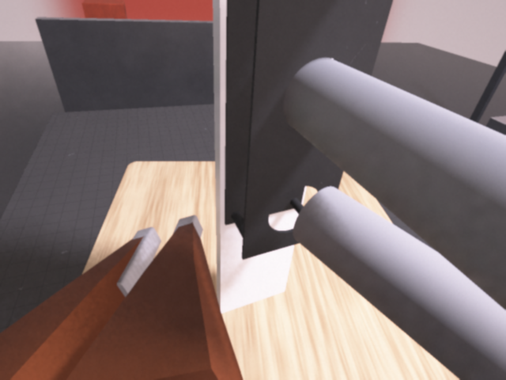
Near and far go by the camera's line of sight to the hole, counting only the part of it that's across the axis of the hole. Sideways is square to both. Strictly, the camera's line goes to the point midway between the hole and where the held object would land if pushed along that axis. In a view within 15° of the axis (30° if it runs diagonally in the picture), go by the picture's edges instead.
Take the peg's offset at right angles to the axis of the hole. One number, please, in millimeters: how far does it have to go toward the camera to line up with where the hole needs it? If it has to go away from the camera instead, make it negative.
-7.6 mm
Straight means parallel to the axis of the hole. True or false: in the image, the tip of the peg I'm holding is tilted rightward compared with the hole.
False
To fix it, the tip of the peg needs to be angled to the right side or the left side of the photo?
It needs to be angled to the right side.
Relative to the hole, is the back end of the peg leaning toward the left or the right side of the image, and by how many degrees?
Toward the right side, 12.0 degrees
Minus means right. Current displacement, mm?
-5.6 mm
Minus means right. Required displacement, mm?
5.6 mm
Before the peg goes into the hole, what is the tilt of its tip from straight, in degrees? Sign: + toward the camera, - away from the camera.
+9.1°
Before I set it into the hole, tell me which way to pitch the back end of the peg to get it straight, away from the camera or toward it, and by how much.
Toward the camera by 9.1°
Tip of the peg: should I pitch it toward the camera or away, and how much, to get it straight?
Away, 9.1°
